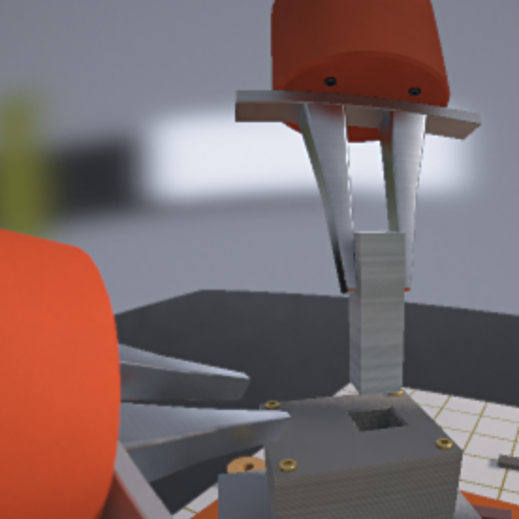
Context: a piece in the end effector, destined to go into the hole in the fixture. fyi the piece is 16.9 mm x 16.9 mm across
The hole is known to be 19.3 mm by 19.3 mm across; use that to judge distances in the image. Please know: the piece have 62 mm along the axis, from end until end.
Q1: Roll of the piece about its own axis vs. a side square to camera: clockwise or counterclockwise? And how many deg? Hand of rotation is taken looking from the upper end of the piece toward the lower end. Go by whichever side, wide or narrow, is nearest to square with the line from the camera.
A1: Counterclockwise, 18°
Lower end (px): (375, 386)
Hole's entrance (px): (376, 417)
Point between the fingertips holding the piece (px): (375, 292)
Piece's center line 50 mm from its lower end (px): (375, 263)
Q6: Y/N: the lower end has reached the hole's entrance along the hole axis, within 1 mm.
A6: No
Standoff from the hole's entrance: 14.5 mm
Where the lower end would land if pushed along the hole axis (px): (374, 418)
